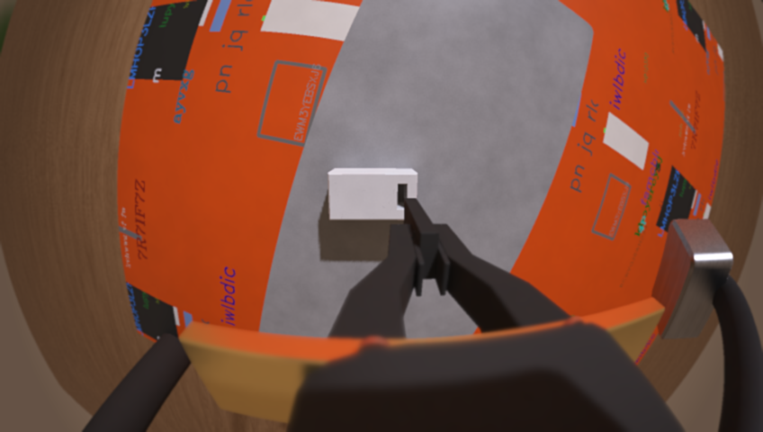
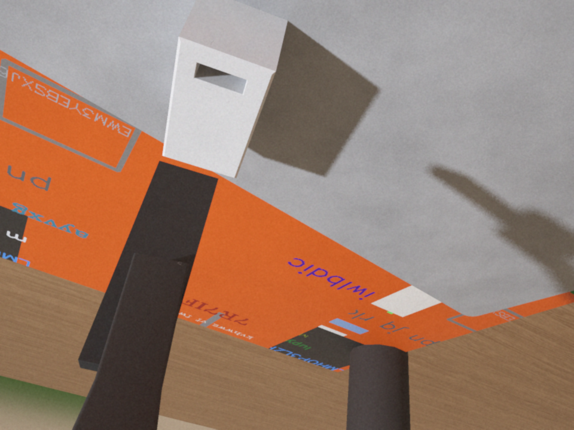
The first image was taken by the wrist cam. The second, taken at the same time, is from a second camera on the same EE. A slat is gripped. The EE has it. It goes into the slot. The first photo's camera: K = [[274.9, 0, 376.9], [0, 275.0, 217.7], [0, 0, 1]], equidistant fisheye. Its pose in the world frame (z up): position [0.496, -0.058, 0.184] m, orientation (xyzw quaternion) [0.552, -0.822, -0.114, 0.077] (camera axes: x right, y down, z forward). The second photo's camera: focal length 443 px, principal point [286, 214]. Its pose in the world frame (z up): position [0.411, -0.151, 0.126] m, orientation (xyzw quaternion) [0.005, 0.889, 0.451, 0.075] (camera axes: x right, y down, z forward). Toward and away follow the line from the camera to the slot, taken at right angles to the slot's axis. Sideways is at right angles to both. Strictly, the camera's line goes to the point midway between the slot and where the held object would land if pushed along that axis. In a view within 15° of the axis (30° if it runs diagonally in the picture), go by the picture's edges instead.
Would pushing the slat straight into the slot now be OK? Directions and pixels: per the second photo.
Yes. It's lined up and straight, so slide it straight in.
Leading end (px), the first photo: [409, 213]
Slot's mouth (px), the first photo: [402, 196]
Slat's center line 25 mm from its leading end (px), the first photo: [416, 228]
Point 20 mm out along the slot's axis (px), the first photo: [405, 203]
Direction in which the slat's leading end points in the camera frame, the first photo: [0.00, -0.27, 0.96]
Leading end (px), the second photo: [188, 175]
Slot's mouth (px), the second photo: [220, 79]
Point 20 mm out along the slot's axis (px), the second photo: [206, 119]
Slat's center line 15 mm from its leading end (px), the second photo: [173, 218]
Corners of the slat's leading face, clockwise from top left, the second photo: [159, 160], [218, 178], [214, 190], [157, 173]
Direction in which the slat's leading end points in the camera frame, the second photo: [0.13, -0.80, 0.58]
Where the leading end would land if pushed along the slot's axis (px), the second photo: [221, 79]
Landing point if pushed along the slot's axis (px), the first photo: [402, 197]
